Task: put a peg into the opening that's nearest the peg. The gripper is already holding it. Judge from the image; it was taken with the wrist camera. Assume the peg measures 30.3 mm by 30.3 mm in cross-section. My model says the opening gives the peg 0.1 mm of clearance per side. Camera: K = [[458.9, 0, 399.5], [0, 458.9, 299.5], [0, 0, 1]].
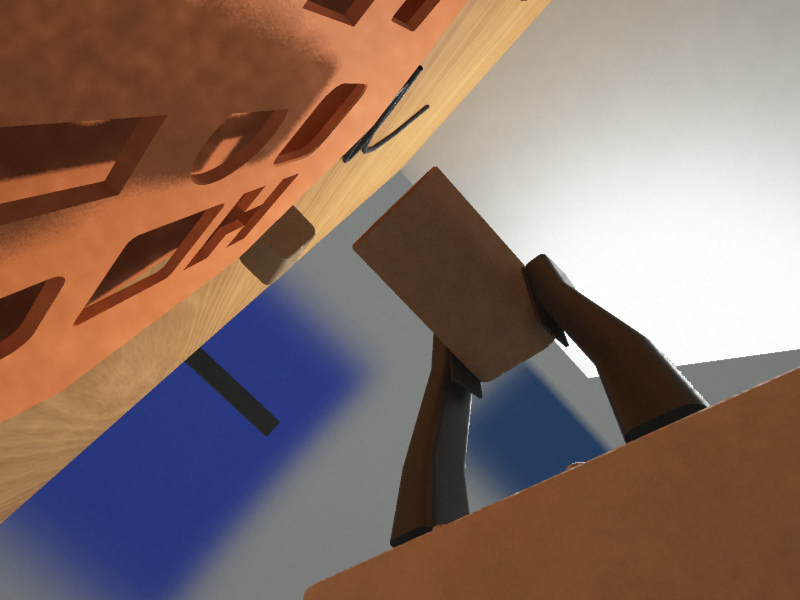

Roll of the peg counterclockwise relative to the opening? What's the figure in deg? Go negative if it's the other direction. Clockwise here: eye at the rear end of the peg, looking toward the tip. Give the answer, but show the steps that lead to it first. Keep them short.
Across its tip, its midline runs from (363, 234) to (427, 172)
Matched to the opening, that would run from (362, 234) to (427, 172)
So it's rolled about 2° counterclockwise
Answer: 2

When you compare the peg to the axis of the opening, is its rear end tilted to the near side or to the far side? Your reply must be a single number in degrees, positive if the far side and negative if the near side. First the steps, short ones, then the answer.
If it were straight, the peg would be seen about 89° from end-on
It's seen about 91° from end-on
Its rear end leans 91 - 89 = 2° to the far side, so its tip points to the near side
Answer: 2
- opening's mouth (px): (321, 125)
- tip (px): (393, 204)
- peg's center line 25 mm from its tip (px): (448, 264)
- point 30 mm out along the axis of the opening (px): (391, 200)
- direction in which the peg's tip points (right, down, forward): [-0.69, -0.71, -0.17]
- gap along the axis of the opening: 31.5 mm
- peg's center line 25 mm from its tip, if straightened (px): (448, 264)
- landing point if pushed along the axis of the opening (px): (320, 125)
